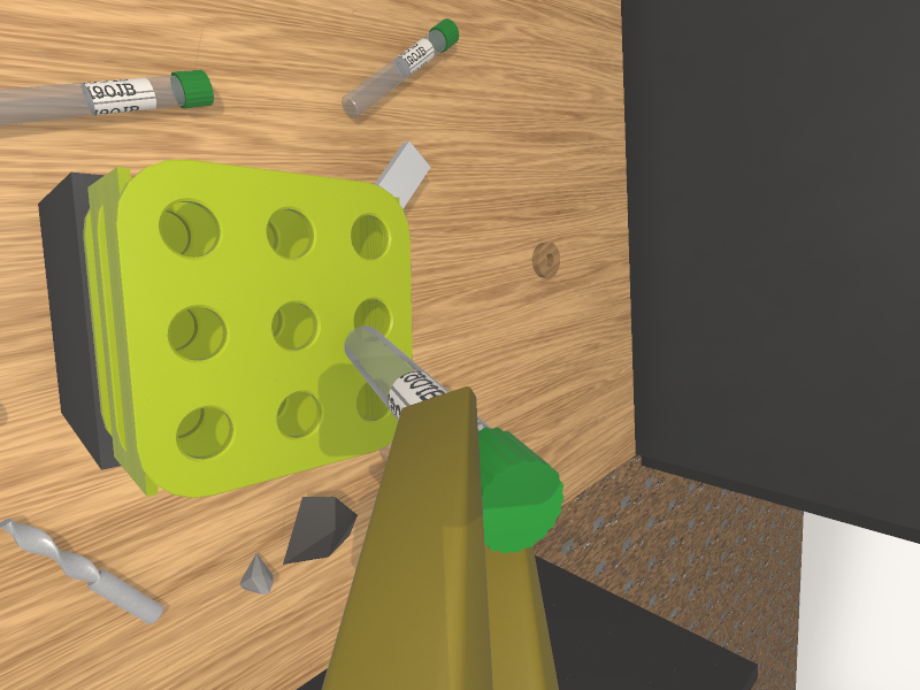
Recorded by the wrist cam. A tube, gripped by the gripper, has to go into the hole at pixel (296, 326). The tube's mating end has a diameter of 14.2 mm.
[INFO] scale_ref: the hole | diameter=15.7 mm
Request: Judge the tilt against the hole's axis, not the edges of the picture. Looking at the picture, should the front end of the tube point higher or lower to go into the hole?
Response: lower
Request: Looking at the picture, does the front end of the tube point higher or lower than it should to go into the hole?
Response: higher
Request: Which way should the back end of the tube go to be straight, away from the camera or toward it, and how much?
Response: Away from the camera, 17 degrees.
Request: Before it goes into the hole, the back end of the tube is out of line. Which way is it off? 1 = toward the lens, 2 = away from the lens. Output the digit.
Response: 1
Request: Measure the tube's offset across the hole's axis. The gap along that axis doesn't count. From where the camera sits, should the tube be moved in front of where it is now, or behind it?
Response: in front
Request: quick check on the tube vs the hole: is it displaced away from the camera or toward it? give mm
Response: away from the camera, 25.0 mm
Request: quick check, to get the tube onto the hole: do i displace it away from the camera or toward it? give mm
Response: toward the camera, 25.0 mm
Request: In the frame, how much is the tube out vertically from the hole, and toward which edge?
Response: 2.3 mm, toward the bottom edge
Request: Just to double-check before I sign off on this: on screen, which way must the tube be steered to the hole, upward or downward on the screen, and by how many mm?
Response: Upward, 2.3 mm
